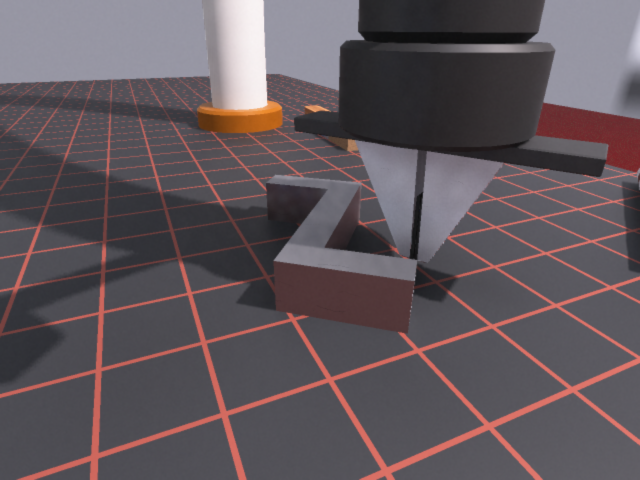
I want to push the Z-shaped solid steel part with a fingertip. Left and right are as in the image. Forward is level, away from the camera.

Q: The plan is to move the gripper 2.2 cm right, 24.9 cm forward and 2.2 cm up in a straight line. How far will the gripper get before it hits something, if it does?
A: All the way
